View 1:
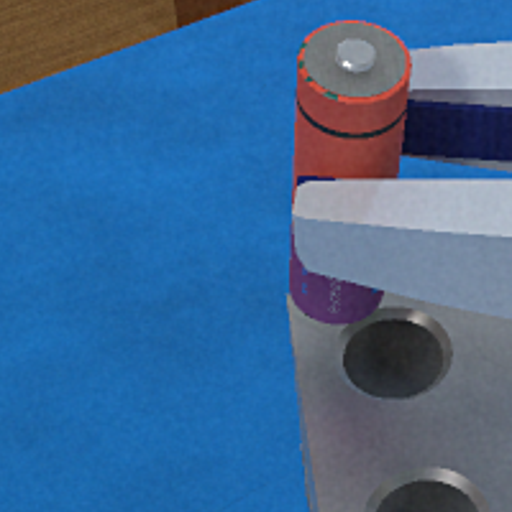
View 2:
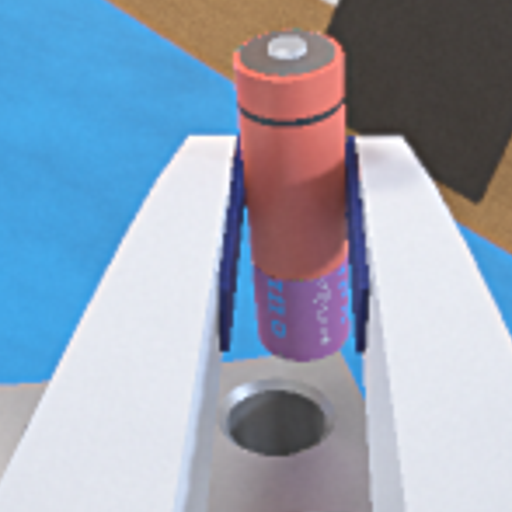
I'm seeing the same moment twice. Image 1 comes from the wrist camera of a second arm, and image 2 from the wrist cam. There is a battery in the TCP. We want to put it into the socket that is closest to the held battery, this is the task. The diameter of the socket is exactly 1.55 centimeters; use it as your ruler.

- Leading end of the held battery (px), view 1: [336, 287]
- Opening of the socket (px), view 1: [393, 352]
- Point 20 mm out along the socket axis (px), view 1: [391, 270]
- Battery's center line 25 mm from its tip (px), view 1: [345, 183]
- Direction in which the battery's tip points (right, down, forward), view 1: [-0.15, 0.58, 0.80]
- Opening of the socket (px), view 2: [276, 415]
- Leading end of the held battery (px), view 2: [303, 331]
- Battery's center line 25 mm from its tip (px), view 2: [296, 206]
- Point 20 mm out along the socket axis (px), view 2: [277, 316]
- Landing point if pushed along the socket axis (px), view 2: [302, 380]
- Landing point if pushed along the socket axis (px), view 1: [339, 328]
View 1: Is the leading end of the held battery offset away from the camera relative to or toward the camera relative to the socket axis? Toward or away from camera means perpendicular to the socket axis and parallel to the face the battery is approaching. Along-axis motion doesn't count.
Away
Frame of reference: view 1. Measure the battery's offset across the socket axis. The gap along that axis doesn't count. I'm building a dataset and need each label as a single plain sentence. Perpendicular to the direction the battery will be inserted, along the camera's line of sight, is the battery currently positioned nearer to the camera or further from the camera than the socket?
It is positioned further from the camera.
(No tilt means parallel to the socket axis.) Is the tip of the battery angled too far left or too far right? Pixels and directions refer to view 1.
Too far left
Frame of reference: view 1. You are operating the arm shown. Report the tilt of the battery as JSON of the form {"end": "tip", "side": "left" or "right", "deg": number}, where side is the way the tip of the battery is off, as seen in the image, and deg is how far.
{"end": "tip", "side": "left", "deg": 5}
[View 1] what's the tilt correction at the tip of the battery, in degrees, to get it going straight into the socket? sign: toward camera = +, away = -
+4°
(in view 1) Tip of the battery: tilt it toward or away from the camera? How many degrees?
Toward, 4°
